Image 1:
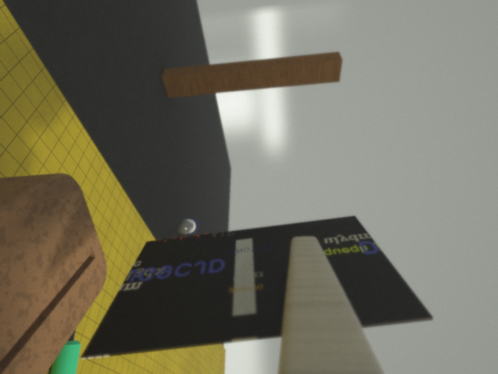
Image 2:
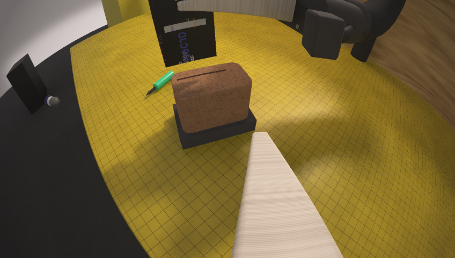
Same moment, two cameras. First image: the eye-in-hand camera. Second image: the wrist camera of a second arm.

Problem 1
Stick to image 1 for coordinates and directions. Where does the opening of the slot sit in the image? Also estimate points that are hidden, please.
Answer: (48, 310)
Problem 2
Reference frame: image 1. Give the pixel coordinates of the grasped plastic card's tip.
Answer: (121, 285)
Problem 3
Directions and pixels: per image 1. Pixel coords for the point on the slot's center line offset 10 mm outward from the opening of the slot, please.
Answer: (79, 309)
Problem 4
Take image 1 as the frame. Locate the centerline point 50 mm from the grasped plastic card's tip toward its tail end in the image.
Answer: (272, 267)
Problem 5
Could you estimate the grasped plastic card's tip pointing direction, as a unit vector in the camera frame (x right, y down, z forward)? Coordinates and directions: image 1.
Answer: [-0.99, 0.13, 0.03]
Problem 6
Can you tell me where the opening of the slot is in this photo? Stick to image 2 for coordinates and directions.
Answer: (201, 74)
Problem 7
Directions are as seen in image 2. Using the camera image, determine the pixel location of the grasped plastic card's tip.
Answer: (191, 61)
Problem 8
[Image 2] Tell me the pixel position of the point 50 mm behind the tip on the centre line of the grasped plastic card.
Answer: (183, 15)
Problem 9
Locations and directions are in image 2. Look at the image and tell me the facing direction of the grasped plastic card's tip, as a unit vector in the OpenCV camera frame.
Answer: [0.03, 0.59, 0.81]
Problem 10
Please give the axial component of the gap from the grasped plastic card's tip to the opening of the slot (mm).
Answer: 19 mm
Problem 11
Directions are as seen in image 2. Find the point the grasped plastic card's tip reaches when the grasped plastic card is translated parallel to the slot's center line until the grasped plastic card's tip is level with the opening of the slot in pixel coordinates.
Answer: (193, 76)
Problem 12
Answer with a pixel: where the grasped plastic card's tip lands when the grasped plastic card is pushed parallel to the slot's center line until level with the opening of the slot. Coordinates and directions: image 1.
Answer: (67, 288)
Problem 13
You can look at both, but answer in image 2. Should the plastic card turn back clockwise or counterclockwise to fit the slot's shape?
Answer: counterclockwise
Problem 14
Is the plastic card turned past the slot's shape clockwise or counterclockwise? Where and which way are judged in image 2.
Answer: clockwise
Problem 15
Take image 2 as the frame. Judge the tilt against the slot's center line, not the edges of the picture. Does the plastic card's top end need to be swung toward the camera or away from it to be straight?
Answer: The top end needs to be swung away from the camera.
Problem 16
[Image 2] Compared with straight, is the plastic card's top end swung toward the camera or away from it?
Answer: The top end is swung toward the camera.
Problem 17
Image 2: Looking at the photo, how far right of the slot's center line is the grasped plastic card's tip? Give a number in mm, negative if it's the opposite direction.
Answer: -10
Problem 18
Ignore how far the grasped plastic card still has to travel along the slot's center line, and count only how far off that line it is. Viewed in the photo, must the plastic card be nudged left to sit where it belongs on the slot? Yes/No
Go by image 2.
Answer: No
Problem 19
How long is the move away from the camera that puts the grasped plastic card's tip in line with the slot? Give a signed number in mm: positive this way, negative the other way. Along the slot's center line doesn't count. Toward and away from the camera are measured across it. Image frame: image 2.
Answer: 1
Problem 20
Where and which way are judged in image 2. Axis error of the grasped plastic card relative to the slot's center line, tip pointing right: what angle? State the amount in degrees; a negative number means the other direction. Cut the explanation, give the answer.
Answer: 3
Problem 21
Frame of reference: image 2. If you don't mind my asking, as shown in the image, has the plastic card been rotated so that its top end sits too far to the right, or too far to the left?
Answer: Its top end sits 3° too far to the left.
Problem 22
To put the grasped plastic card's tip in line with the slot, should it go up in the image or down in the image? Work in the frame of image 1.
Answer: Down
